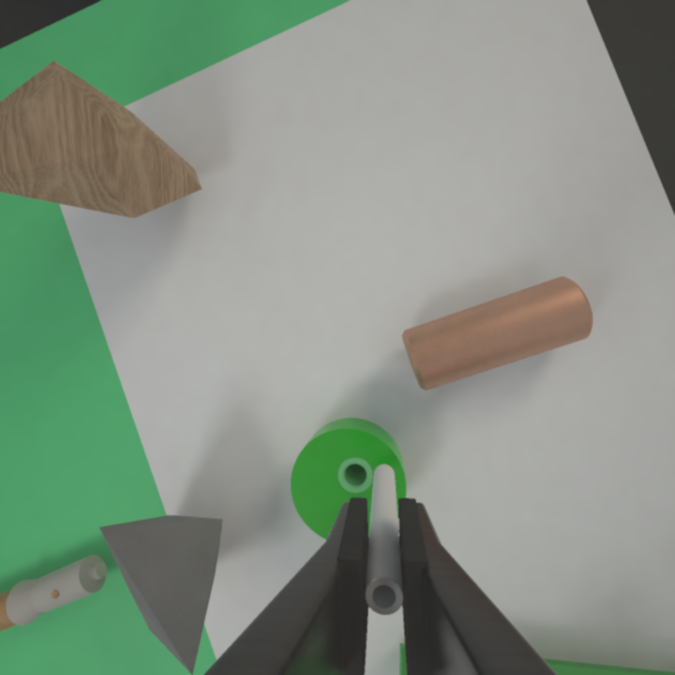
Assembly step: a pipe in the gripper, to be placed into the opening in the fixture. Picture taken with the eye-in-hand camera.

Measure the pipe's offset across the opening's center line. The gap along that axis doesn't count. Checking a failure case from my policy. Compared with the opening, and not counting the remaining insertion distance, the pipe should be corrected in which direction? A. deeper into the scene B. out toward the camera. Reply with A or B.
A
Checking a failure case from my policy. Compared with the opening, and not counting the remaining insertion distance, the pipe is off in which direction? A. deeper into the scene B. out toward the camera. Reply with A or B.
B
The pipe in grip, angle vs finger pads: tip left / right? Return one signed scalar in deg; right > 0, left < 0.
0
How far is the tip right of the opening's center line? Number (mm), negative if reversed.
13.0
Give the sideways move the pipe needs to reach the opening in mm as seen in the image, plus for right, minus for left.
-13.0 mm
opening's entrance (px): (355, 475)
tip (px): (384, 474)
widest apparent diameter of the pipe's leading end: 21 px
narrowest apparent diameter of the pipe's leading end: 20 px
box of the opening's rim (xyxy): [344, 464, 366, 486]
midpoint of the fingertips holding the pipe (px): (384, 541)
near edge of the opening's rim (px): (356, 464)
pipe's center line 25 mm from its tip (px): (384, 495)
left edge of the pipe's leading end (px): (374, 473)
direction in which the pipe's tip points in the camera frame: [0.11, 0.00, 0.99]
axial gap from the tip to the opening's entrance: 7.4 mm
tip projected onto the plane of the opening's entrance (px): (384, 469)
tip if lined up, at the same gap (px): (354, 480)
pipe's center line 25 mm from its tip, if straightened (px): (383, 495)
